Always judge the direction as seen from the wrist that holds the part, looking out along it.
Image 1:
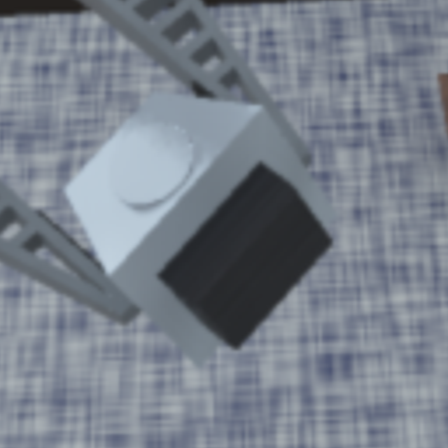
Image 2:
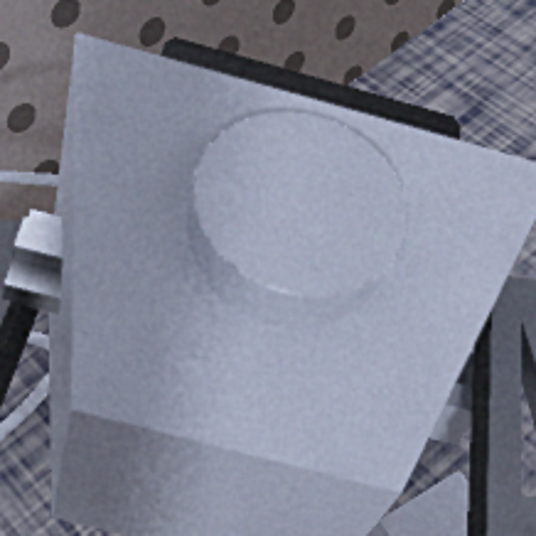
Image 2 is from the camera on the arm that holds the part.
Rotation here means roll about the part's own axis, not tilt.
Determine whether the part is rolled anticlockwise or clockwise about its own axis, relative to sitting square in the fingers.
clockwise
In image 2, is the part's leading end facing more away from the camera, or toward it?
away
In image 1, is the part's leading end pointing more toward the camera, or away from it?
toward
